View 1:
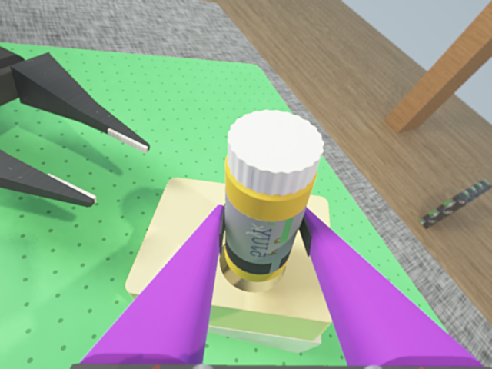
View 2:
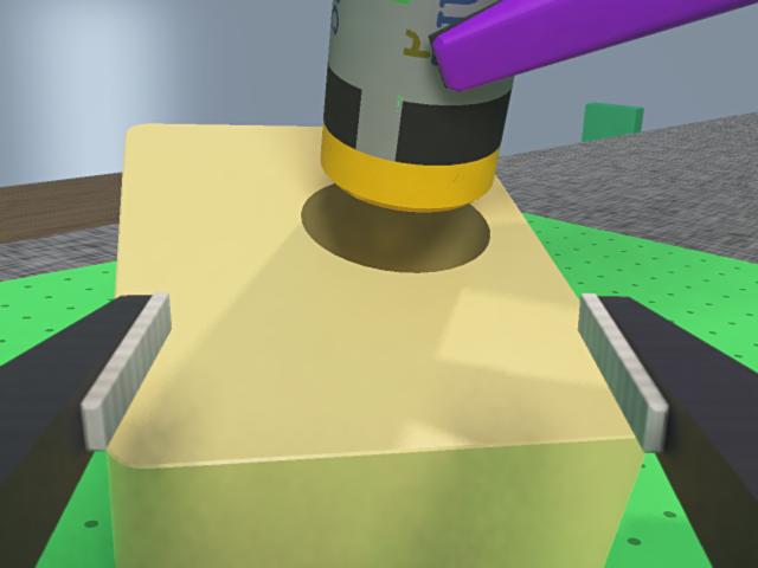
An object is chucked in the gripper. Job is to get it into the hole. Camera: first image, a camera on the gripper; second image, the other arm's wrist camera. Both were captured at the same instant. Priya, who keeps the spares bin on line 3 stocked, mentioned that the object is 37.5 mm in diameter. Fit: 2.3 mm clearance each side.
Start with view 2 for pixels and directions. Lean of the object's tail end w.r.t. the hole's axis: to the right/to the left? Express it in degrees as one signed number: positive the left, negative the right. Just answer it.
0
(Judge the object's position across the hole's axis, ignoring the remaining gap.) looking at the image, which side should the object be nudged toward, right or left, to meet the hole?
left
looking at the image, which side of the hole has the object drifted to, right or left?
right
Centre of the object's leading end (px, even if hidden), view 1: (256, 252)
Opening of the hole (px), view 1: (252, 259)
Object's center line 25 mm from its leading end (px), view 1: (260, 230)
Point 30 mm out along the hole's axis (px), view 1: (256, 233)
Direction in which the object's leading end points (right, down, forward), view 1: [-0.06, 0.67, 0.74]
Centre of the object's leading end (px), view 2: (405, 174)
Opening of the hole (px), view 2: (396, 221)
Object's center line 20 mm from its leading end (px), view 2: (418, 86)
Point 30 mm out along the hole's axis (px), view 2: (413, 92)
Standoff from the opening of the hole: 10.7 mm
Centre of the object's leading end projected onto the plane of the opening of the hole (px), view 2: (399, 217)
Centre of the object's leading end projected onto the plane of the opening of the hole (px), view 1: (255, 261)
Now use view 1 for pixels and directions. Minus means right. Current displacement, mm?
-1.6 mm
